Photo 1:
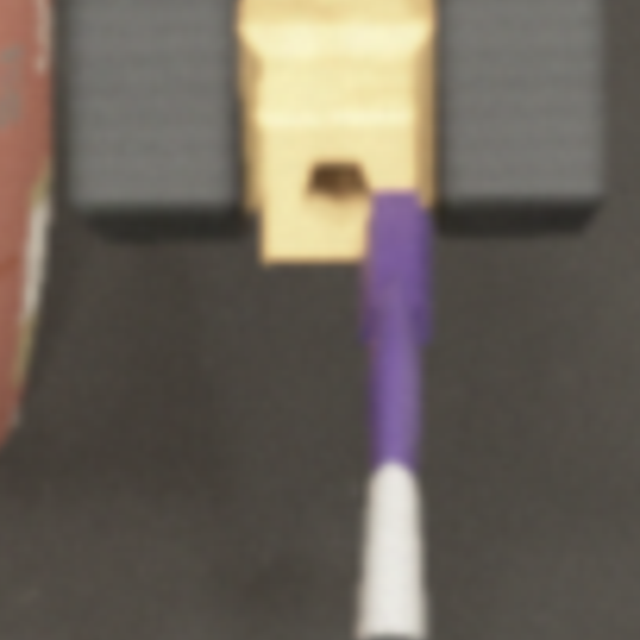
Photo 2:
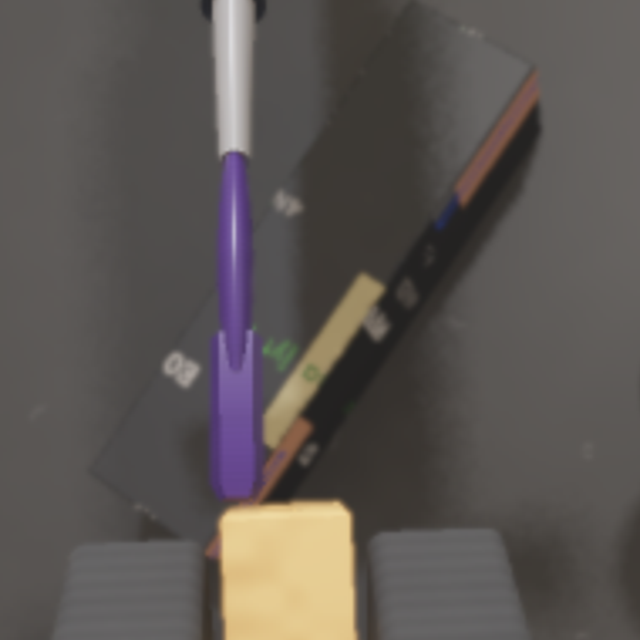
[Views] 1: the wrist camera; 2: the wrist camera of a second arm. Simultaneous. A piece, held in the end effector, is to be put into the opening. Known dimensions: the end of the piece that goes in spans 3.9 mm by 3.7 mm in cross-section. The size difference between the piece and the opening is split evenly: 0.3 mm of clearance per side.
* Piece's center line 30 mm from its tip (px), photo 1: [392, 551]
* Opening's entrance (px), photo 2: [285, 508]
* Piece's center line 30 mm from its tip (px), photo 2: [234, 114]
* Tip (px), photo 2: [237, 499]
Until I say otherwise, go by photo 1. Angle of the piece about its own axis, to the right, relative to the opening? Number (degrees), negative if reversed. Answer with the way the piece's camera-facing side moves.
-1
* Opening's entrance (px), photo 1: [337, 191]
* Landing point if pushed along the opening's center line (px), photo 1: [396, 199]
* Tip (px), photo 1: [396, 204]
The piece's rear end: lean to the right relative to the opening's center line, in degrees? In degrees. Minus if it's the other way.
-1
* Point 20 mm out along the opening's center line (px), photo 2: [274, 231]
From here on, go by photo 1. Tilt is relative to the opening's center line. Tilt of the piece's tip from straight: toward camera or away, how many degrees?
Toward, 11°
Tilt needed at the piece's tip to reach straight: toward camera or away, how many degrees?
Away, 11°
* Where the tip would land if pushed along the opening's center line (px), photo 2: [238, 509]
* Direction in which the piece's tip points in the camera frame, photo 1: [0.01, -0.68, 0.73]
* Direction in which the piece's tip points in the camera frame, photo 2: [0.02, 0.98, -0.18]
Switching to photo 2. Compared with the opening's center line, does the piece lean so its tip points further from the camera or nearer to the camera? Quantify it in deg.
Nearer, 11 deg
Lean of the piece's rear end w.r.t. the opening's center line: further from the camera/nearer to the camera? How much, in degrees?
Further, 11 deg
